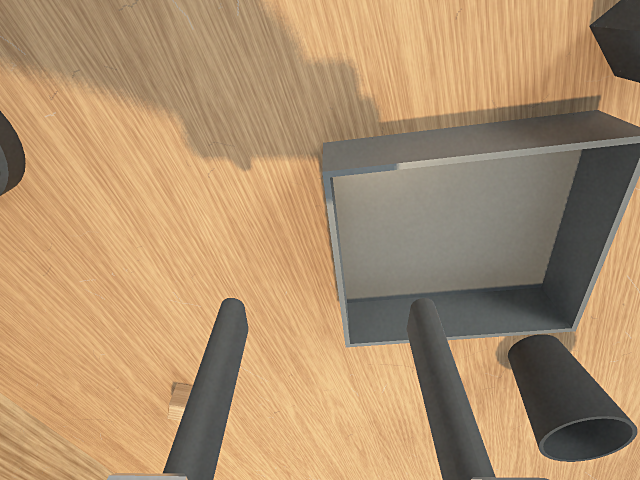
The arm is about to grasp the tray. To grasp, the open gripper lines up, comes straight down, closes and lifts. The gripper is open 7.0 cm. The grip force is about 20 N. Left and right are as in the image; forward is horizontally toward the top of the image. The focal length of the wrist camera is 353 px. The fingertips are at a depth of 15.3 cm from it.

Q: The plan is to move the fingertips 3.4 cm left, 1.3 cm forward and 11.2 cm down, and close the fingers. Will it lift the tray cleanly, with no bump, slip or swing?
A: No.
